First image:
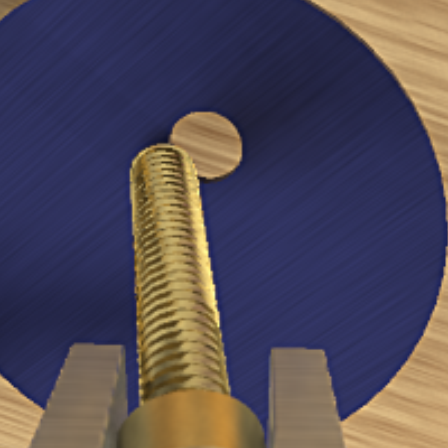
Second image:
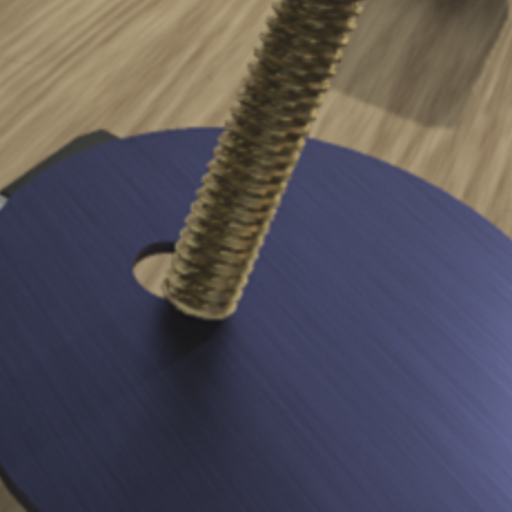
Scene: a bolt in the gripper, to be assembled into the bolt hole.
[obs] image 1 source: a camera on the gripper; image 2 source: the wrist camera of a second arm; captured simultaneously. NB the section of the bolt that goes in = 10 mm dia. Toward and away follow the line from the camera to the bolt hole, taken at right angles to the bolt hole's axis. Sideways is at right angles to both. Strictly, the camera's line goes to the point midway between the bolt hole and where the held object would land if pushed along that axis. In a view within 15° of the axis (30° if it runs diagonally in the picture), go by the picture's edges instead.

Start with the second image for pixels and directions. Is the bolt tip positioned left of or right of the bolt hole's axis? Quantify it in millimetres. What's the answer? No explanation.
right, 3.5 mm

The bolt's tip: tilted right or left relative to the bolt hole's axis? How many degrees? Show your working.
Tip at (196, 299)
30 mm back along its center line: (283, 87)
If it were straight, that would be at (238, 103)
The difference has a component of 42.6 px right
At about 8.87 px/mm, that's 42.6 / 8.87 = 4.8 mm
Its rear end leans asin(4.8 / 30) = 9° that way, so its tip points left
Answer: left, 9°

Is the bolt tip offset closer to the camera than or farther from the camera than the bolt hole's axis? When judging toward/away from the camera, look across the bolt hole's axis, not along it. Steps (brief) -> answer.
The second image: tip at (196, 299), bolt hole at (174, 269)
The first image: tip at (163, 171), bolt hole at (205, 147)
Let g be the gap along the axis, d the offset away from the second image's camera, and s the offset to the right in the second image
s ≈ 3.5 mm
In the second image it looks -3.1 mm out along the axis: 0.74 g + 0.68 d - 0.01 s = -3.1
In the first image it looks -4.0 mm across the axis (right is positive): 0.9 d + 0.43 s = -4.0
Solving: g = 1.5 mm, d = -6.1 mm
Answer: closer

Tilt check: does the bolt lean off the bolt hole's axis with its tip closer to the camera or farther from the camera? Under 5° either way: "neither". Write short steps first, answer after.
If it were straight, the bolt would be seen about 46° from end-on
It's seen about 61° from end-on
Its rear end leans 61 - 46 = 15° farther from the camera, so its tip points closer to the camera
Answer: closer

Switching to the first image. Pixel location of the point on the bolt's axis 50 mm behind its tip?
(185, 396)

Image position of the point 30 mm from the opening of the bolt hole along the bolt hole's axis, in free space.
(165, 226)

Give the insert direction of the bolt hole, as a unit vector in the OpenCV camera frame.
[0.14, -0.45, 0.88]

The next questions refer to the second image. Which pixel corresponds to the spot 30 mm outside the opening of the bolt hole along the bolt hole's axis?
(212, 79)

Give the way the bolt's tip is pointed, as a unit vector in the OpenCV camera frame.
[-0.34, 0.88, 0.34]

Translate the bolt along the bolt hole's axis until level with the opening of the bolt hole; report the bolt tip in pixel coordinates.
(194, 307)

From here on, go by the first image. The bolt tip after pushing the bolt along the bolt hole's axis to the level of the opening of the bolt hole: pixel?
(165, 167)
